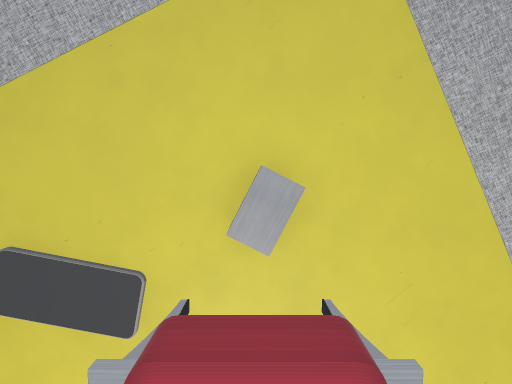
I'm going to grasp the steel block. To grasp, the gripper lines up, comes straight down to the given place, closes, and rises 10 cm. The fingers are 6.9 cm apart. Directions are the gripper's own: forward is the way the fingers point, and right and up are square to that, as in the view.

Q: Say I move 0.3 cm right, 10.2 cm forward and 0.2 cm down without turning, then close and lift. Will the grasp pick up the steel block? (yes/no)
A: no

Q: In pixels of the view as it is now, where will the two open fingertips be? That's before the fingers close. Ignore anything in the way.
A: (221, 249) and (297, 249)

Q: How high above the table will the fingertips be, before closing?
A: 3.8 cm
